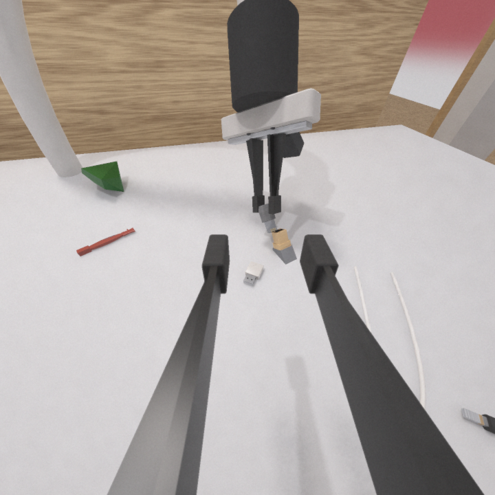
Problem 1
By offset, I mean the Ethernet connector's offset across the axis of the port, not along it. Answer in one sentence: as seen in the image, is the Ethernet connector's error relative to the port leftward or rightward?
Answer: Its error is leftward.

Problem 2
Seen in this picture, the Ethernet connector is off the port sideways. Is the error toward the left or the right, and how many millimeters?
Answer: Toward the left, 8.4 mm

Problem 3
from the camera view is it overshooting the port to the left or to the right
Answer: to the left

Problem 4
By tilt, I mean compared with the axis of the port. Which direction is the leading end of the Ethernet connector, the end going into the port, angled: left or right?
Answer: right
